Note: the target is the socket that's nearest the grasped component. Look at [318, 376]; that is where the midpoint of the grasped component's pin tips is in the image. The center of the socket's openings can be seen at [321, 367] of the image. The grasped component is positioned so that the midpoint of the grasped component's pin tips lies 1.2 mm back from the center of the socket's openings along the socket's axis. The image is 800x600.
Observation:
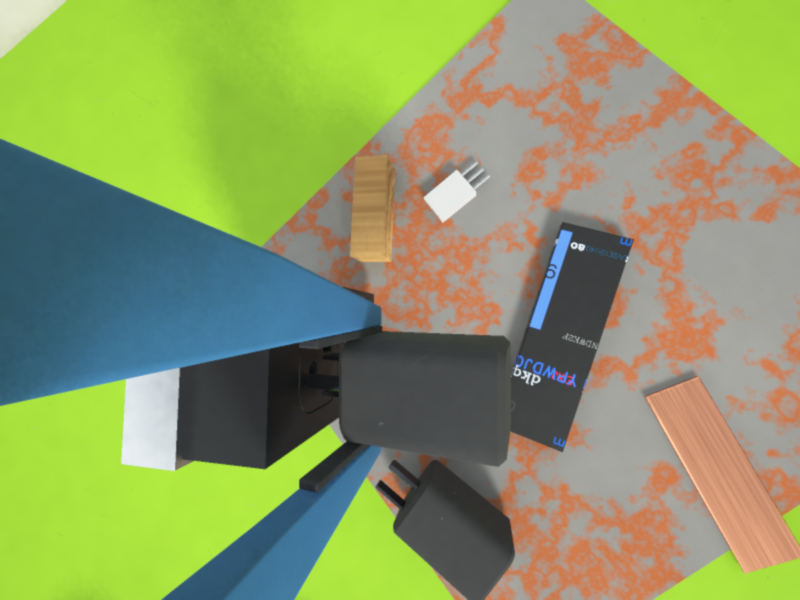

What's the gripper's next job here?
Tilt the grasped component's rear end 2° toward the top of the picture and 7° away from the viewer, pivoting on its tip. Twist it 4° clockwise, as seen from its rear end. Shift the grasped component 3.0 mm toward the top of the picture and 3.6 mm away from the viewer. Then slide it straight in.
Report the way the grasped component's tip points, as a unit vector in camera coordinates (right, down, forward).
[-0.94, 0.00, 0.35]
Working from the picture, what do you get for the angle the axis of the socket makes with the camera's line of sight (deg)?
64°
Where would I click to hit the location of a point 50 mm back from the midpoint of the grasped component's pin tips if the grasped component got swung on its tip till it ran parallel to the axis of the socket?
[463, 383]
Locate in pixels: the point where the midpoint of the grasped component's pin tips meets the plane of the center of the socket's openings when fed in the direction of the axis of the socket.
[315, 376]
